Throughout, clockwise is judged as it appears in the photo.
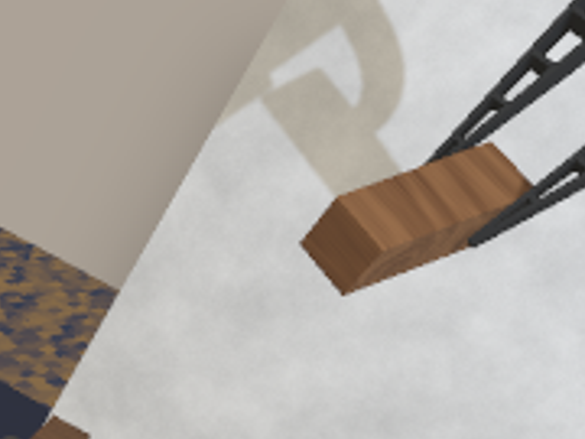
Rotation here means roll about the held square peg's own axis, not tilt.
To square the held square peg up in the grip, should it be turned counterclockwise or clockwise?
Counterclockwise
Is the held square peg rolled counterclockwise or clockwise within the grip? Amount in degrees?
Clockwise, 8°
